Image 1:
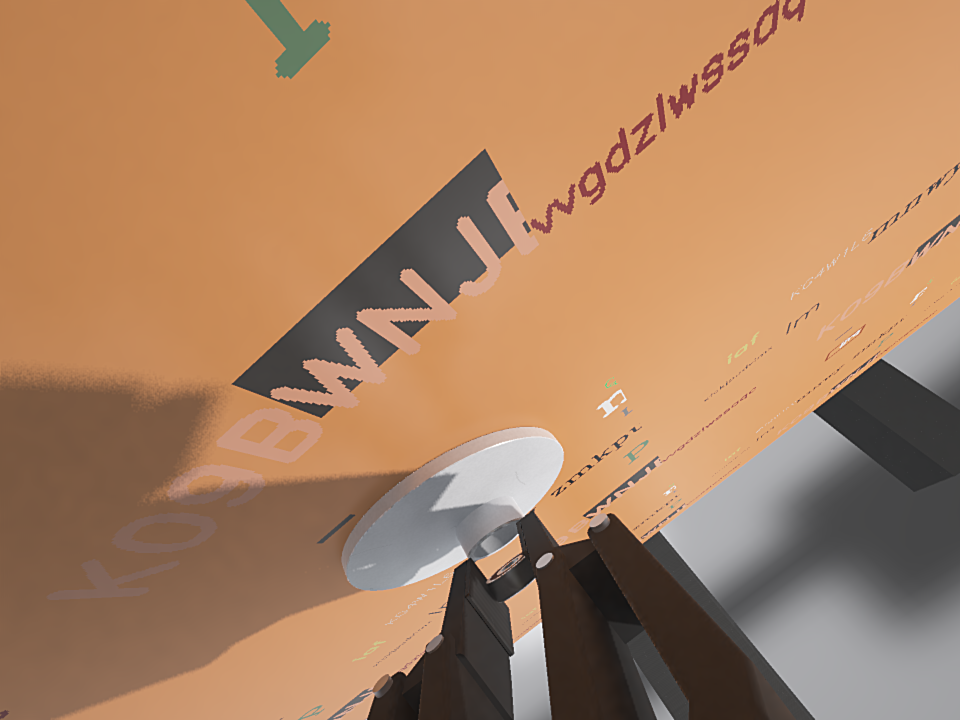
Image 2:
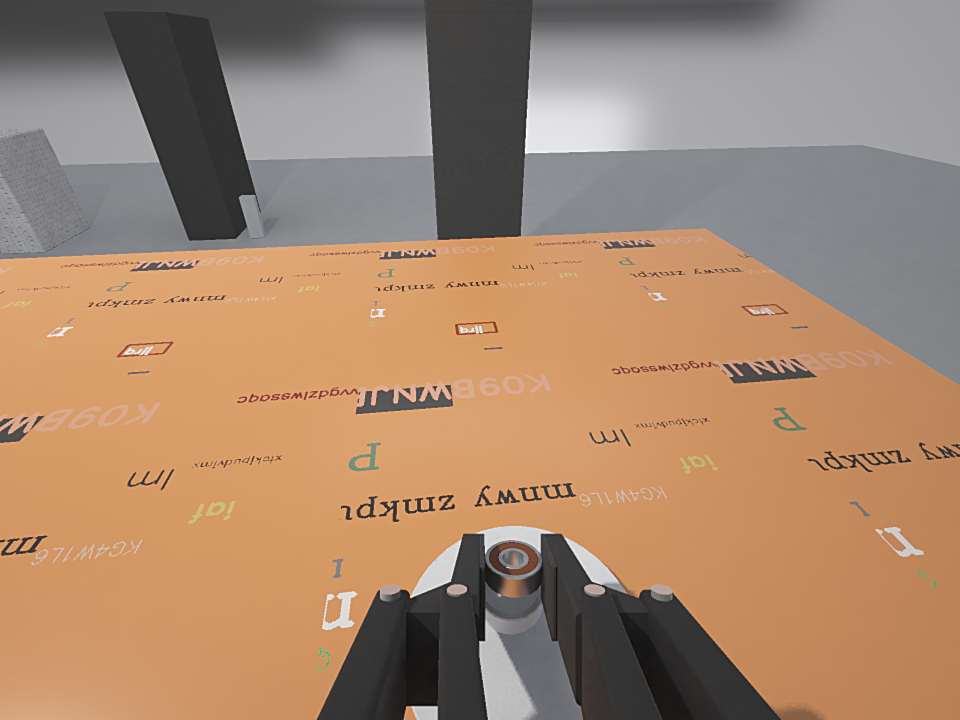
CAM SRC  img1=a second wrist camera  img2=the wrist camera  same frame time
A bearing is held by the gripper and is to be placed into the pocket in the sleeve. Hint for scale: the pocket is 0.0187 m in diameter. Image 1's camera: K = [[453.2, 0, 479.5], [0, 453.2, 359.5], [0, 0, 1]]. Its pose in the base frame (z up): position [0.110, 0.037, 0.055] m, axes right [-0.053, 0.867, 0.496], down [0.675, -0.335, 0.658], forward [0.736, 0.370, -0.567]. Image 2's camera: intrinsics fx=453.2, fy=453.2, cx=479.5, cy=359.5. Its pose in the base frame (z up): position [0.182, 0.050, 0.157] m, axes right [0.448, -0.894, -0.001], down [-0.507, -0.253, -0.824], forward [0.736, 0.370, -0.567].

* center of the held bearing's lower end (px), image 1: [509, 564]
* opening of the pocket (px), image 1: [498, 540]
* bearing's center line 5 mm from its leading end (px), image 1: [519, 579]
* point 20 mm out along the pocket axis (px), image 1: [533, 599]
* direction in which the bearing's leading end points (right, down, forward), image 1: [-0.57, -0.78, 0.25]
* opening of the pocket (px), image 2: [509, 584]
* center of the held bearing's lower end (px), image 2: [513, 575]
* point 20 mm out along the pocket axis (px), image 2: [512, 548]
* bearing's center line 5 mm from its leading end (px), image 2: [513, 562]
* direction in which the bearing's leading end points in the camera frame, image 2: [-0.01, 0.97, 0.25]
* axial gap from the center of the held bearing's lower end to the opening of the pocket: 8.6 mm
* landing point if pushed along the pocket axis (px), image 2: [511, 590]
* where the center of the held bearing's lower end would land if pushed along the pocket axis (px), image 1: [495, 540]

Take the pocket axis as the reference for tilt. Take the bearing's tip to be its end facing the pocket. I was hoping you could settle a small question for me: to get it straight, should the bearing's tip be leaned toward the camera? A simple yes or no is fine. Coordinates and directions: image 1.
No

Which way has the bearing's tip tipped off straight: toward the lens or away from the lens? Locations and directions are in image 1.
Toward the lens, by 20°.

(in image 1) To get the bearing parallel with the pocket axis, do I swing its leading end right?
yes

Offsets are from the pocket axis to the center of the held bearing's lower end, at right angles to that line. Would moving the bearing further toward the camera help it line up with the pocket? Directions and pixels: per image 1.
No

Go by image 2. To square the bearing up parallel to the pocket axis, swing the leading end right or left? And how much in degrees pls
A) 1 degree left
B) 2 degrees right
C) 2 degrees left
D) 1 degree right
C
